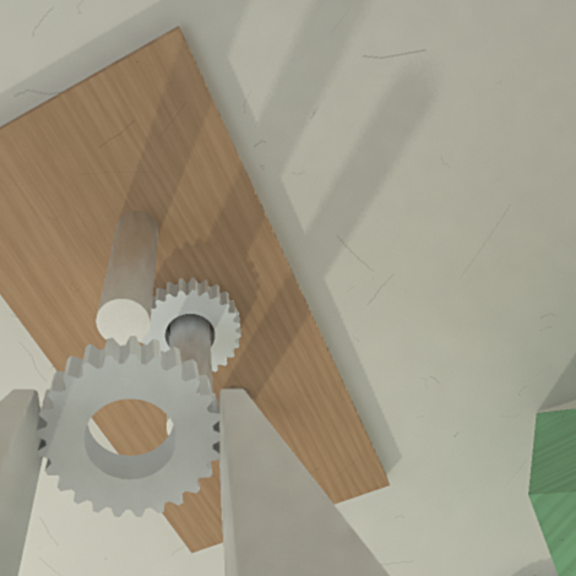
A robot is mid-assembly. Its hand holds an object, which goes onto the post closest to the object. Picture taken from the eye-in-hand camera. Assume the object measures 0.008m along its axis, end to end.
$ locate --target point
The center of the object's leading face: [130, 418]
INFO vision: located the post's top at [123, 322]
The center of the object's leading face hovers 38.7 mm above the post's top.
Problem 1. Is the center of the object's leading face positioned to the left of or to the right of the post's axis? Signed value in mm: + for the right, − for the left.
3.8

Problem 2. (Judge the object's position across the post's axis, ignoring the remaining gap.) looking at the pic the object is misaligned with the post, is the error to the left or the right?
to the right

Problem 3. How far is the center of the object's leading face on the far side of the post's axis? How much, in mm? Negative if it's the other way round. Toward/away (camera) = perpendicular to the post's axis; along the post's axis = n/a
-4.0

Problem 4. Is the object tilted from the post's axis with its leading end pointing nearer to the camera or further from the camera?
Further

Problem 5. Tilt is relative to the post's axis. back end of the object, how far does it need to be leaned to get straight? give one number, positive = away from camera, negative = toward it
+11°

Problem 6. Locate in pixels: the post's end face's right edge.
[149, 326]

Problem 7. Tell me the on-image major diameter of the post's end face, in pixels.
54 px

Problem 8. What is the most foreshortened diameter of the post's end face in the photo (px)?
46 px

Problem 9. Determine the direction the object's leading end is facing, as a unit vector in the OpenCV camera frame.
[-0.06, -0.41, 0.91]

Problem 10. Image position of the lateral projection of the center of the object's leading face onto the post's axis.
[106, 433]

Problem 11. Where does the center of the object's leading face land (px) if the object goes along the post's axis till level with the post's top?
[142, 309]
